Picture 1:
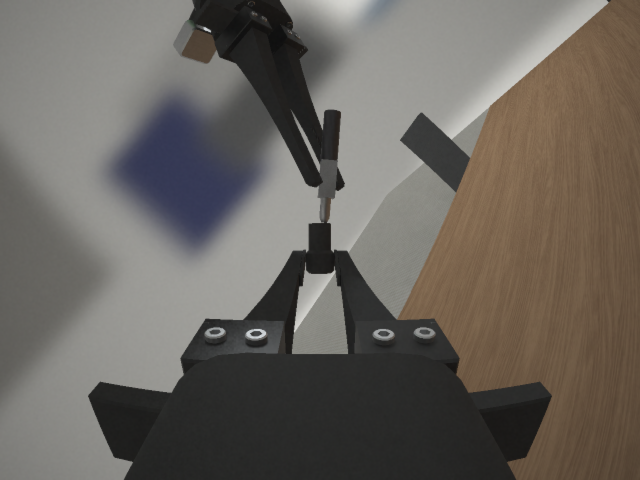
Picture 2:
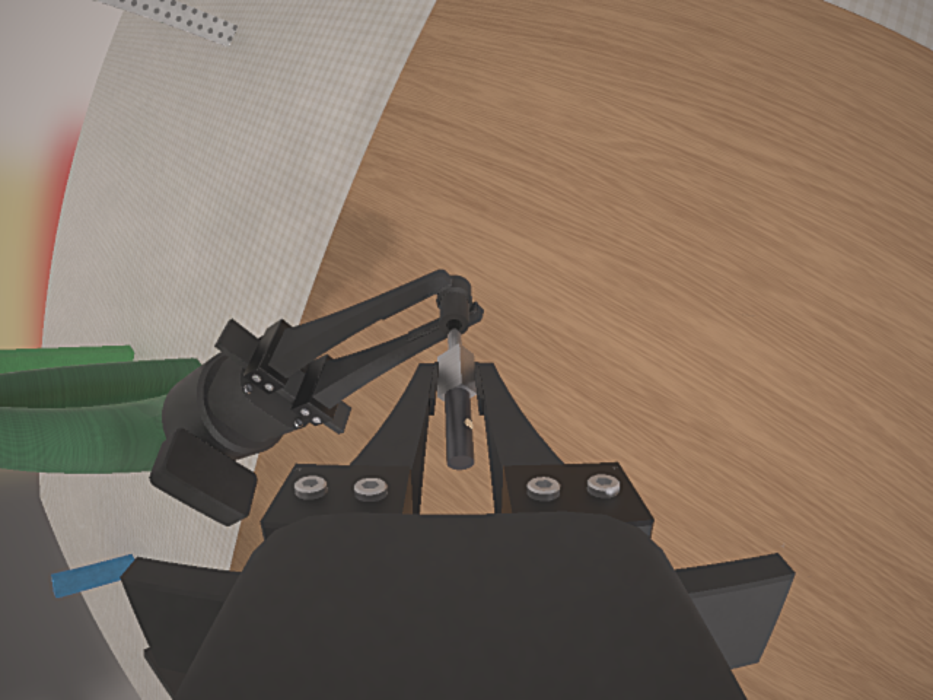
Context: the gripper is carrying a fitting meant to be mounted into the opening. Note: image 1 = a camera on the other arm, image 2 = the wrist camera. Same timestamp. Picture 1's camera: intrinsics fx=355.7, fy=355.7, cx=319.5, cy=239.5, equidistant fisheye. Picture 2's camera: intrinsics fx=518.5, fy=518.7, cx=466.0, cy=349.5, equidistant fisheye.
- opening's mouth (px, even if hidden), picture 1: (319, 223)
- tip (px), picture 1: (324, 222)
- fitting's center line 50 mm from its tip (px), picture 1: (331, 122)
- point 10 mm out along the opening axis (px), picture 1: (319, 202)
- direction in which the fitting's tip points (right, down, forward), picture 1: [-0.08, 1.00, 0.04]
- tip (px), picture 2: (454, 331)
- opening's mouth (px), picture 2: (454, 325)
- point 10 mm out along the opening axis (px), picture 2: (454, 343)
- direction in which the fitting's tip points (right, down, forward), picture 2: [-0.05, -0.73, 0.68]
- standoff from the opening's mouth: 0.3 mm
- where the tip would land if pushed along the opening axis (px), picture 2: (454, 330)
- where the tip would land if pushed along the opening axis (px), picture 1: (324, 223)
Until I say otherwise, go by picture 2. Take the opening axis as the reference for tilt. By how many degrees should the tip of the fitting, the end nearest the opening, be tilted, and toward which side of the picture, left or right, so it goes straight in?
1.9° to the right
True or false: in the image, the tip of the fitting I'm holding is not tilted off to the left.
False
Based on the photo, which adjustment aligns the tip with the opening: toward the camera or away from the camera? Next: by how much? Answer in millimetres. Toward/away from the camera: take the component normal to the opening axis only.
toward, 2.7 mm
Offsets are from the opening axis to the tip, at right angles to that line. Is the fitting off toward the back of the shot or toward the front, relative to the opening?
Toward the back
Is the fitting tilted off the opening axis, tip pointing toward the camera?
yes
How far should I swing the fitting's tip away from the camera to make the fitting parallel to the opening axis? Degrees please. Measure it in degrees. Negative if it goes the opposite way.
5.1
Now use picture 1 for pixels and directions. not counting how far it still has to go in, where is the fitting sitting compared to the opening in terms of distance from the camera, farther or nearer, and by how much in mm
nearer, 1.6 mm
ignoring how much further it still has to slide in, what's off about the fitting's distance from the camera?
it's too close
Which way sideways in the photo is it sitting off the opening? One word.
right
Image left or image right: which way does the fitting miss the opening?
Image right
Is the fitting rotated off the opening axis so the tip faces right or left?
left
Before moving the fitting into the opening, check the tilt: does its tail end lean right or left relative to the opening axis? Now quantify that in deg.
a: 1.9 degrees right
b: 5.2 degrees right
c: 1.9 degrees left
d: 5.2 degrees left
b
